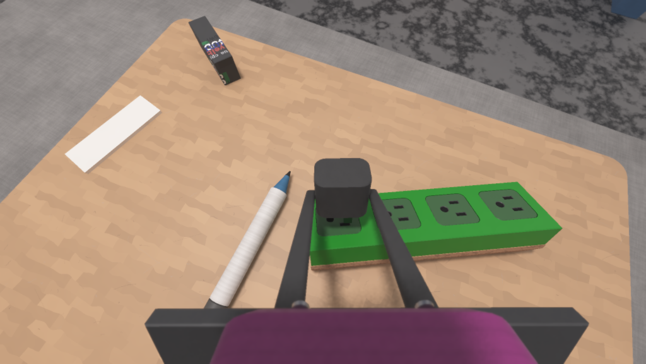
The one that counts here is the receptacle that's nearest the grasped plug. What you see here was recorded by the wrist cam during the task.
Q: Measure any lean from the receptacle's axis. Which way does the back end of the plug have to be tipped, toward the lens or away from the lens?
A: Away from the lens

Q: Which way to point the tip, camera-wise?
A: Toward the camera.
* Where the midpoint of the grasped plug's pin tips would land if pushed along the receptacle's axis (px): x=340, y=221
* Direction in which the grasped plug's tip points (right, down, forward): [0.03, 0.69, 0.72]
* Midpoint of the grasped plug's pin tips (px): x=340, y=215
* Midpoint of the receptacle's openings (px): x=337, y=218

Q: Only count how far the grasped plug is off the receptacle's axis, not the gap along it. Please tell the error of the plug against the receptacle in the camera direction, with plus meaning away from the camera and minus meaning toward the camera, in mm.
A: -3 mm

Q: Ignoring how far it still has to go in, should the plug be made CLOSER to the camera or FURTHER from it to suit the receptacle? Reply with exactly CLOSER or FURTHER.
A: FURTHER
